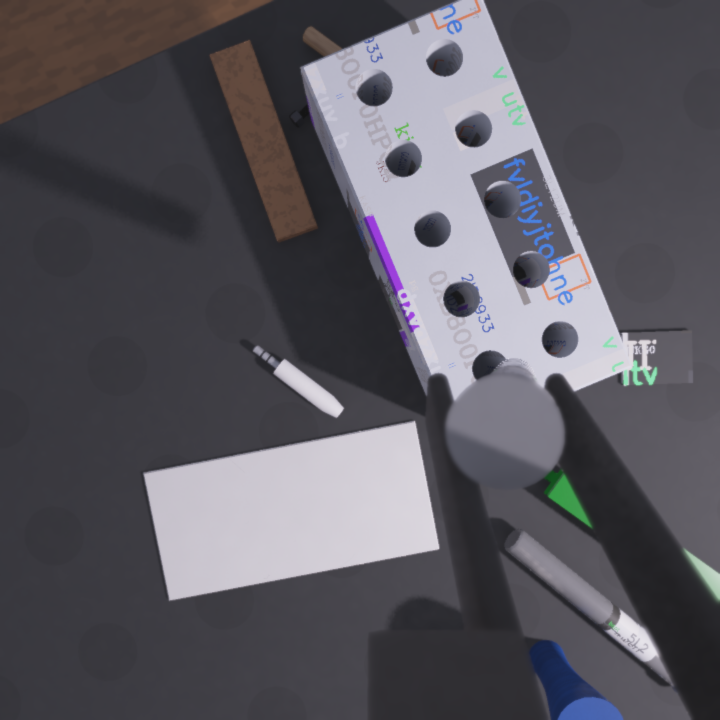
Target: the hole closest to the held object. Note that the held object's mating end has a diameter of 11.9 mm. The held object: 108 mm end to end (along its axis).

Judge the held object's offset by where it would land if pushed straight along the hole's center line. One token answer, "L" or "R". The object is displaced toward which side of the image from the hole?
L
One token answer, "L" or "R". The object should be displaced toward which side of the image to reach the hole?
R
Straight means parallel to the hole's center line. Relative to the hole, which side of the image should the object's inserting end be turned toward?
Left
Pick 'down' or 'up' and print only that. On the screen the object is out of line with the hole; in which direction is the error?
down
